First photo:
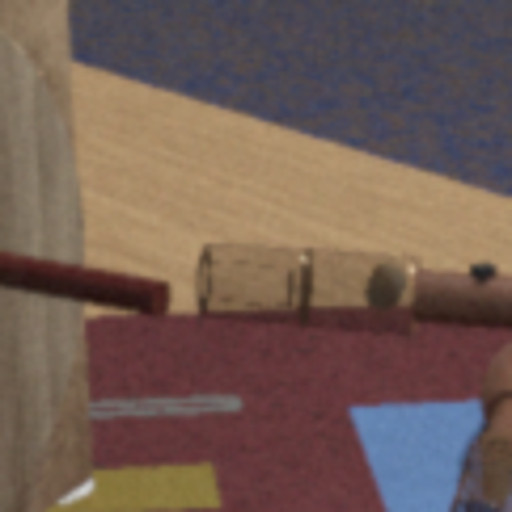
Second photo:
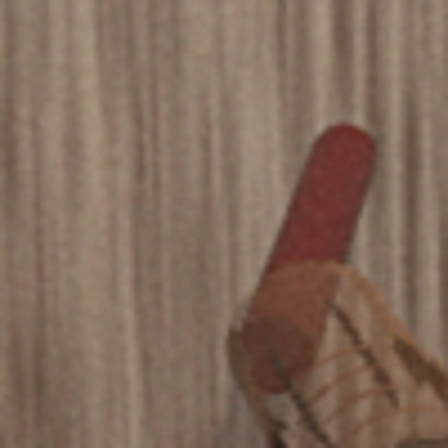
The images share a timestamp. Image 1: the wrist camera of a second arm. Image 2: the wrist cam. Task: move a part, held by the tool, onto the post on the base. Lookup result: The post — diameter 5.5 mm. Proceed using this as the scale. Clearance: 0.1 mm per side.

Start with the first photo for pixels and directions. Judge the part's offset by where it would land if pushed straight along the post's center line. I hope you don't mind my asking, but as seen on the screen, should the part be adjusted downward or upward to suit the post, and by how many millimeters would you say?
Downward, 4 mm
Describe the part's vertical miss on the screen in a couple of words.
Too far up
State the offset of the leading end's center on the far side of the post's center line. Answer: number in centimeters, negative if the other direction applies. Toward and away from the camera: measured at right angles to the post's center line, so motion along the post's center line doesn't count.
0.2
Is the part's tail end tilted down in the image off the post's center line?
No
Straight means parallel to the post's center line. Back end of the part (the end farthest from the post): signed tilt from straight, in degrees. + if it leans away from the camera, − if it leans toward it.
16.5°
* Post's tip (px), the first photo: (162, 299)
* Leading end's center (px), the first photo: (204, 280)
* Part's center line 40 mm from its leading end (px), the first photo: (480, 300)
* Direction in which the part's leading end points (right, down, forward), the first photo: [-0.99, -0.08, 0.09]
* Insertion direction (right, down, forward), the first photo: [-0.91, -0.20, 0.36]
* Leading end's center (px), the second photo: (309, 340)
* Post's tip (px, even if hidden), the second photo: (274, 355)
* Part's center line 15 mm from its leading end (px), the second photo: (360, 421)
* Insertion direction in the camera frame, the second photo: [0.03, -0.26, 0.97]
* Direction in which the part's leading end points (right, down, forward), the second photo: [-0.27, -0.26, 0.93]
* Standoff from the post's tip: 0.5 cm
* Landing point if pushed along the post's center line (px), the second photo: (318, 314)
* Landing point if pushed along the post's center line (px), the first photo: (172, 274)
